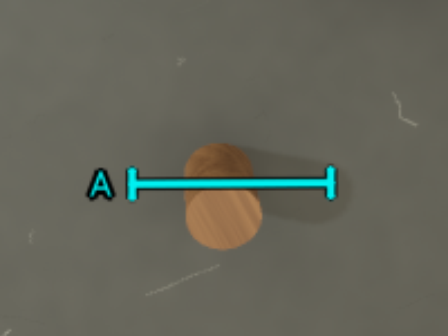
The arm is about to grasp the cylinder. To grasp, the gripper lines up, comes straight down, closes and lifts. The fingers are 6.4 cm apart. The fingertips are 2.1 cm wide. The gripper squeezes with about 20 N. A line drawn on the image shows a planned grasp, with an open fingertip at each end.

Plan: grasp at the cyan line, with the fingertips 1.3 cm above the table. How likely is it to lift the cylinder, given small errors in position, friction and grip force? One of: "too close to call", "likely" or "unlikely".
likely
